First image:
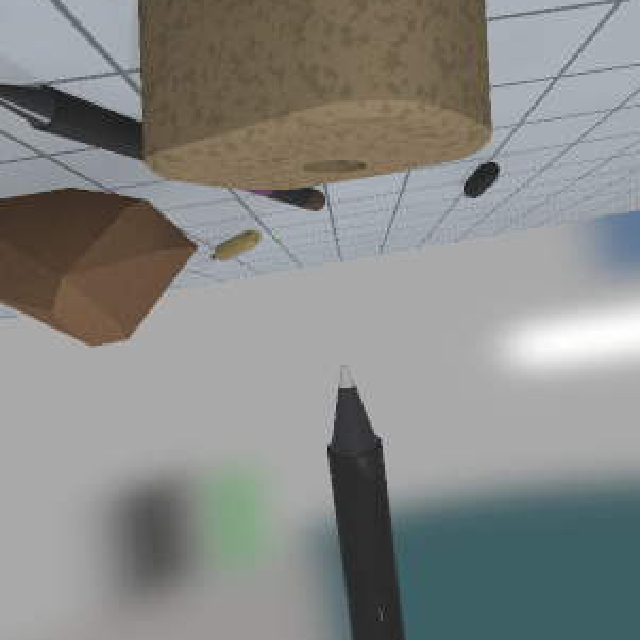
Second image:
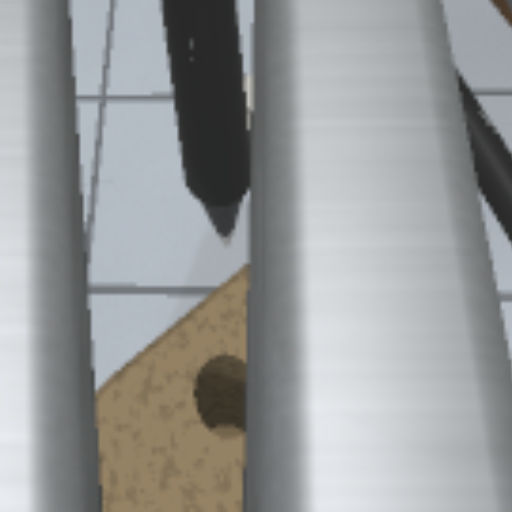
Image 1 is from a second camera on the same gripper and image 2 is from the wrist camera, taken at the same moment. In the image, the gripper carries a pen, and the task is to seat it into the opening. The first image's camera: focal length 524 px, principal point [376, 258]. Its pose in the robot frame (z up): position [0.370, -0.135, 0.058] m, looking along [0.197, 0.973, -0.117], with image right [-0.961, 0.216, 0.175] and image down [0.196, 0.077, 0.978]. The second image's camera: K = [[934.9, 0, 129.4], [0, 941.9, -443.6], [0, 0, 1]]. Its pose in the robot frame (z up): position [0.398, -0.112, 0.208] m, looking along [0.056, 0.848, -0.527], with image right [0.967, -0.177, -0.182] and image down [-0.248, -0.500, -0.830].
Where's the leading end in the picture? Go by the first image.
[344, 365]
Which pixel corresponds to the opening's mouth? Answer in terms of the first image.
[334, 167]
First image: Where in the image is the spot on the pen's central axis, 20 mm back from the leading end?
[359, 483]
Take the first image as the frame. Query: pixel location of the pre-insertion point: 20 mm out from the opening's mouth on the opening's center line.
[340, 298]
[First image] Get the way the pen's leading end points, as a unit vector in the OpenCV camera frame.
[-0.12, -0.99, -0.10]
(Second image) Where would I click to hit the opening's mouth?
[227, 394]
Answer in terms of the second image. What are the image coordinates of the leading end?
[226, 243]
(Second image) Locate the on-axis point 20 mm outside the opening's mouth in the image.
[227, 323]
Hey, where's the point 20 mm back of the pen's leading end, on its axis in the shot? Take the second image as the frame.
[214, 134]
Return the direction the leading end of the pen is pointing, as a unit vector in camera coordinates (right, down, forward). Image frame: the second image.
[0.12, 0.93, 0.34]
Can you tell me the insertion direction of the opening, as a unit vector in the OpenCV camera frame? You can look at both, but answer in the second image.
[0.05, 0.89, 0.46]
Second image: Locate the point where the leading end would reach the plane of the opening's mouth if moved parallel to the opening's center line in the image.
[227, 358]
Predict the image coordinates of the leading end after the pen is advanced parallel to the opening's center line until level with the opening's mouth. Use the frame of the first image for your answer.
[335, 172]
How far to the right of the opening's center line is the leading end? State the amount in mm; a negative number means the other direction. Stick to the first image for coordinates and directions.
0.1
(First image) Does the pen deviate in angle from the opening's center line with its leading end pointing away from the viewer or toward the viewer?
toward
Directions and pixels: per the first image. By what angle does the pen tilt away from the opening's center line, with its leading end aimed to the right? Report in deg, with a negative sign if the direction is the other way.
-4
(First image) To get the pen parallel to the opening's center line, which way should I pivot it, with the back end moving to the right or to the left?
left
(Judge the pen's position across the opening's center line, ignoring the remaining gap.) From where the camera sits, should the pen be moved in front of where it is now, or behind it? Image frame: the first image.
in front
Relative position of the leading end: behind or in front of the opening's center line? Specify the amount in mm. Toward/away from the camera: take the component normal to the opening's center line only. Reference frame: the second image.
4.3 mm behind
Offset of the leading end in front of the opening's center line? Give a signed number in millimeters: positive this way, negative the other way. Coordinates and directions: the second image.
-4.3
